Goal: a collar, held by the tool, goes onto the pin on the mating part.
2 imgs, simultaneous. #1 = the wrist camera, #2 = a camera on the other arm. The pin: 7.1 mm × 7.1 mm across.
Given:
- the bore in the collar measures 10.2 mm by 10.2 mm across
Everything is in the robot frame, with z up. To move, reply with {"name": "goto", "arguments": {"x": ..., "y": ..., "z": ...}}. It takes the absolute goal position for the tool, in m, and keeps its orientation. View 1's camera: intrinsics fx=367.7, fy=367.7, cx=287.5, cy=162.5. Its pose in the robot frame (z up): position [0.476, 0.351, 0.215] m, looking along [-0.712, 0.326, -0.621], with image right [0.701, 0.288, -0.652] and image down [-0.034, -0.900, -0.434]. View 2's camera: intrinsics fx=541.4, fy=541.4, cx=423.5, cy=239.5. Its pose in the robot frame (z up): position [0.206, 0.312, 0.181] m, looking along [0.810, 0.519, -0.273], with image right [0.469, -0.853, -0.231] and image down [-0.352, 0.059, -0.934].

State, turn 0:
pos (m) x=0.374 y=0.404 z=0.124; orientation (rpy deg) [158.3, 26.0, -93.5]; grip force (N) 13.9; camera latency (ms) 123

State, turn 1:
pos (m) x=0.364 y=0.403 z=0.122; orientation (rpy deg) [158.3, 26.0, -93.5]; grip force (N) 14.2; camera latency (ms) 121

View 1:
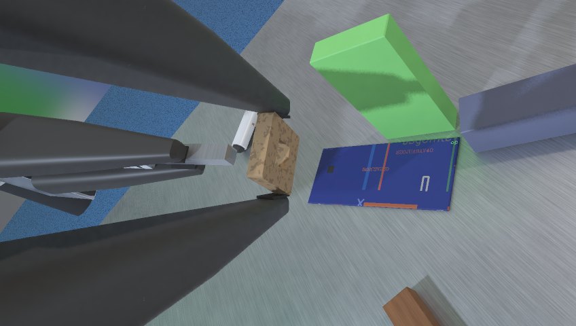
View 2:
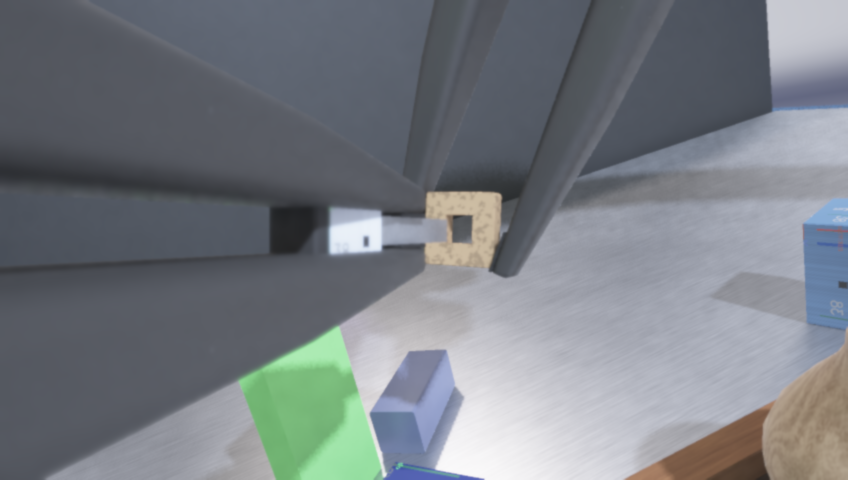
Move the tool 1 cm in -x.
{"name": "goto", "arguments": {"x": 0.354, "y": 0.403, "z": 0.122}}

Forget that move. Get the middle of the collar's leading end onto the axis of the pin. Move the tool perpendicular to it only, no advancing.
{"name": "goto", "arguments": {"x": 0.364, "y": 0.403, "z": 0.121}}

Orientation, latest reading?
[158.3, 26.0, -93.5]
